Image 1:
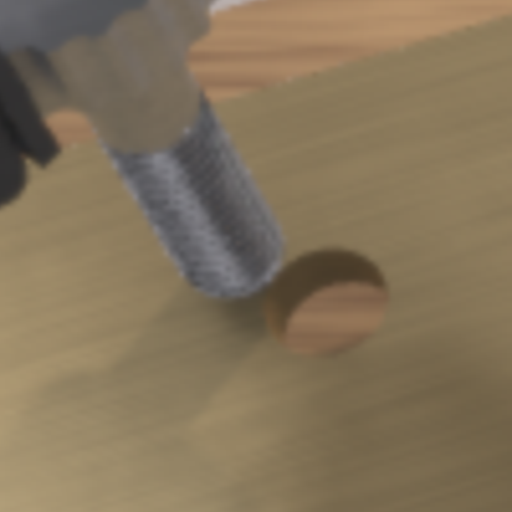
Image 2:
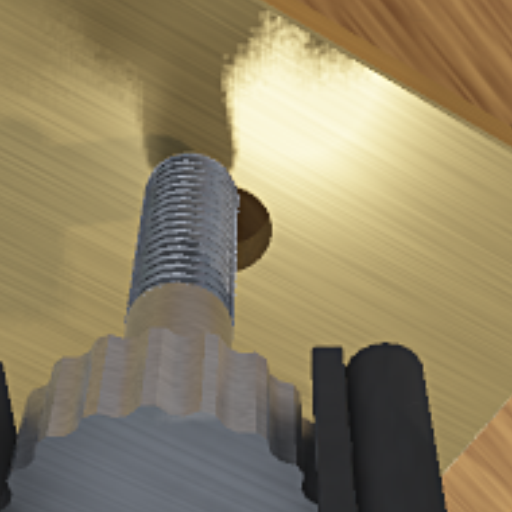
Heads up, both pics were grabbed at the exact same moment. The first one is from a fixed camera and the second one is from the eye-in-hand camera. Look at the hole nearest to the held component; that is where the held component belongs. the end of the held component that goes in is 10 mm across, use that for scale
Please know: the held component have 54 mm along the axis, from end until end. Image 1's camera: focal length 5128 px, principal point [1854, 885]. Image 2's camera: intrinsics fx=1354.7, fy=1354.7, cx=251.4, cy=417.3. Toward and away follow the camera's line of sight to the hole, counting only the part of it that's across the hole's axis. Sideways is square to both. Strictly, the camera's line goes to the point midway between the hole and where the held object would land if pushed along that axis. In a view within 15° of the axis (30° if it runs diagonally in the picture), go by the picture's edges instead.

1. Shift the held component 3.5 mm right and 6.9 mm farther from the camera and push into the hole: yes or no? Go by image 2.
Yes. It's already straight, so go ahead.
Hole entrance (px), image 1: [326, 302]
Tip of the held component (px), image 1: [232, 253]
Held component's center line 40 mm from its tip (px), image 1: [95, 21]
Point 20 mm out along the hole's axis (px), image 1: [264, 193]
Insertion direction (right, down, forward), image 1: [0.00, 0.38, 0.93]
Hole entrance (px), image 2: [221, 229]
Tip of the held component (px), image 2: [191, 192]
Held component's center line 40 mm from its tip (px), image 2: [171, 419]
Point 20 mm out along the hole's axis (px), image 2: [216, 327]
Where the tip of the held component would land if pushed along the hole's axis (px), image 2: [193, 171]
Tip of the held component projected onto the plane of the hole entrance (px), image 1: [248, 280]
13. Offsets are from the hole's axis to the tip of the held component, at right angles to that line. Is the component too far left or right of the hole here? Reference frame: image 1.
left
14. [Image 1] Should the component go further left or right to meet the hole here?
right
